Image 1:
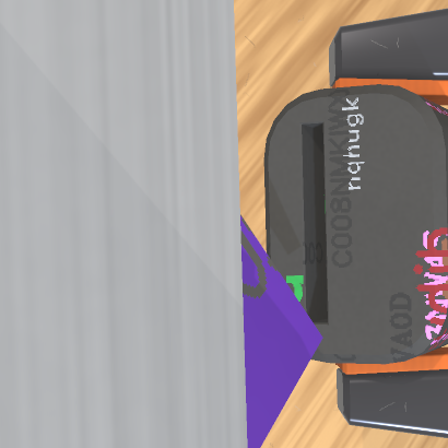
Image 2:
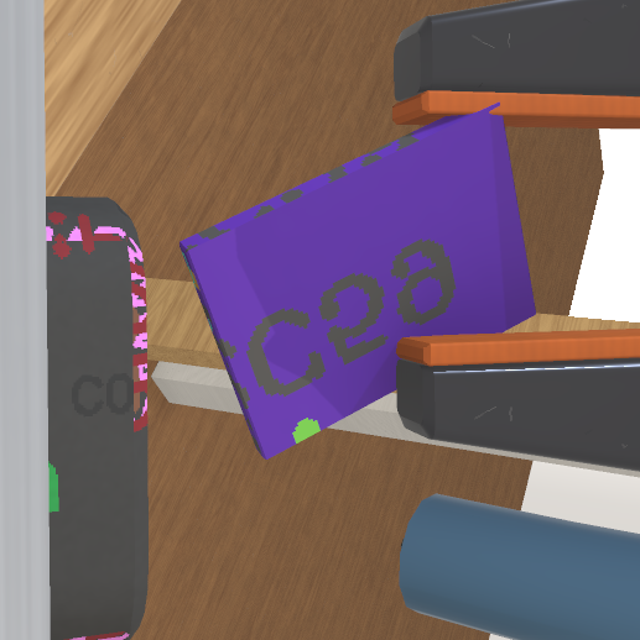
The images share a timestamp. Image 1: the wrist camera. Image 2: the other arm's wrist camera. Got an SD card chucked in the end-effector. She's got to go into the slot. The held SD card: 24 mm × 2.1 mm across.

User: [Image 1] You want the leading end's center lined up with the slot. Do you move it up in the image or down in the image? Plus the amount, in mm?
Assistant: 3.9 mm up

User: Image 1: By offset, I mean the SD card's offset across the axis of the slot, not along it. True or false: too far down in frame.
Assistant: True

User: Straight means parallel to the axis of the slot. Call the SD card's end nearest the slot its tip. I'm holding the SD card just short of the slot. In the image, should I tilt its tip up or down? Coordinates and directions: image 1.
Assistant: Down

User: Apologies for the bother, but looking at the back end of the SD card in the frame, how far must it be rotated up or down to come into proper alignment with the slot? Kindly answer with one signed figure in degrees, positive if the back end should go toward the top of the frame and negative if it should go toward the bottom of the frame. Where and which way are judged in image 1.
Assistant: +25°

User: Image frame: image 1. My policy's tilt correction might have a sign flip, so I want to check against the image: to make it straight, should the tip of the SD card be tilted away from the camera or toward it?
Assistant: The tip should be tilted toward the camera.

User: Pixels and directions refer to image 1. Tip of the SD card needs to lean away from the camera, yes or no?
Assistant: No

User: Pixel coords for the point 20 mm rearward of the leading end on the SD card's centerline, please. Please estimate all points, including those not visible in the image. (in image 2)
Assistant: (410, 263)

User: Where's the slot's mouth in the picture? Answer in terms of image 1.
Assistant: (314, 223)

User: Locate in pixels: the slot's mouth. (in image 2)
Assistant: (103, 409)

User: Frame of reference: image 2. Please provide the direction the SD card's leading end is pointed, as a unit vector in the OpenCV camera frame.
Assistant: [-0.87, 0.43, -0.23]

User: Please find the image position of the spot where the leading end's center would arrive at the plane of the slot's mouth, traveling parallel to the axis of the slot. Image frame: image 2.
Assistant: (100, 363)

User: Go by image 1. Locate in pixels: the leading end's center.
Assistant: (260, 256)

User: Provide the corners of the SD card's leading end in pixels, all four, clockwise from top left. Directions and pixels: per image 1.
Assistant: (192, 169), (206, 161), (323, 336), (309, 342)

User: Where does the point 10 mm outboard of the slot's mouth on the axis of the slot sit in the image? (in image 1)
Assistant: (276, 221)

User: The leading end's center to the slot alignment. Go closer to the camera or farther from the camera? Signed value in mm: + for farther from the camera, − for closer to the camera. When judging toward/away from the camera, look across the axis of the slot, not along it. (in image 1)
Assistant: -1.4

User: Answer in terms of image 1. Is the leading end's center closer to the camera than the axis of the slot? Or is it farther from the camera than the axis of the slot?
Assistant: farther

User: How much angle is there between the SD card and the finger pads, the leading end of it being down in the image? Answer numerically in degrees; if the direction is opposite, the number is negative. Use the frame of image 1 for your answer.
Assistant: -24

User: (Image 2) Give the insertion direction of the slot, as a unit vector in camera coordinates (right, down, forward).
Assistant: [-0.94, 0.01, -0.35]

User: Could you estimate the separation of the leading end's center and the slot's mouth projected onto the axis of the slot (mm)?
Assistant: 11.2

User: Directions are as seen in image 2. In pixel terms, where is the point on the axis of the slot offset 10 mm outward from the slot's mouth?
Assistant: (216, 403)

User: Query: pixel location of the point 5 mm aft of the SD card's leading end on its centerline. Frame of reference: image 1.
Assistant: (243, 276)

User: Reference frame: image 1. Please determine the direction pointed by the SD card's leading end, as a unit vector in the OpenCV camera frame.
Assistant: [0.19, -0.45, 0.87]

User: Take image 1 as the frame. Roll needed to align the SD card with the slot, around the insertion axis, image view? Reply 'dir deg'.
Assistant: cw 22

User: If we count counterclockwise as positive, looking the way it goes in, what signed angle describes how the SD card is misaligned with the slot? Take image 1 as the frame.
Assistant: 22°

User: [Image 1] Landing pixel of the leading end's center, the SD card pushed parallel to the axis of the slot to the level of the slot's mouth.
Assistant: (303, 254)

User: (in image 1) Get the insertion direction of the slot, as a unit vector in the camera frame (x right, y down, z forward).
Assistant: [0.31, -0.03, 0.95]

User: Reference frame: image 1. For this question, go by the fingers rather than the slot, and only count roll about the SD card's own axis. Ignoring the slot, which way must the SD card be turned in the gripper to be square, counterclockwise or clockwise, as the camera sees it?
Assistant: It must be turned clockwise in the gripper.

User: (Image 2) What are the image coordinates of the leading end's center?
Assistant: (223, 358)

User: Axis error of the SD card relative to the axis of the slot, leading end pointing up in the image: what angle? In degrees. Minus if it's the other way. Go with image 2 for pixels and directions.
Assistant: -24

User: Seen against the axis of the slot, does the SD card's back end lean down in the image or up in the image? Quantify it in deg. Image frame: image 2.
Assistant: 24 deg up
